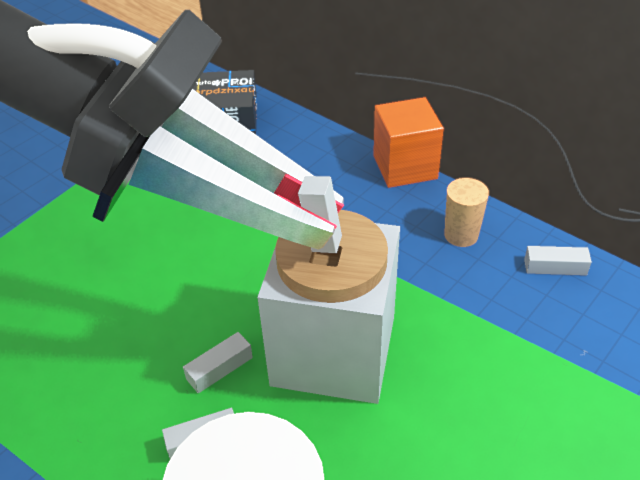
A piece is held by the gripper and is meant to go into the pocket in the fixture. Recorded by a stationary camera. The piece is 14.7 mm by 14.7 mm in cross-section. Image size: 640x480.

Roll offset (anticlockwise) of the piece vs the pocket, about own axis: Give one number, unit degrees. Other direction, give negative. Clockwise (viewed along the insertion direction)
-2
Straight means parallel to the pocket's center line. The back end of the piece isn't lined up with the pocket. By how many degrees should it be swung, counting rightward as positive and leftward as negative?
+7°
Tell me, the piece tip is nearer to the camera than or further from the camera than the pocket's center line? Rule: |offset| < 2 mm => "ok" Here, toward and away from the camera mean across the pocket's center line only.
ok
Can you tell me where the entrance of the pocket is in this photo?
(325, 254)
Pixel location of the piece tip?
(326, 243)
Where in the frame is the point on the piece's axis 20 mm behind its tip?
(321, 217)
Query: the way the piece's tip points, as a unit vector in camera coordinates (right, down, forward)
[0.15, 0.71, 0.69]
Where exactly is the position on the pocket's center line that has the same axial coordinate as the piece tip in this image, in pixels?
(325, 244)
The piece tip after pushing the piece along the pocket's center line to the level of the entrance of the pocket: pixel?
(327, 253)
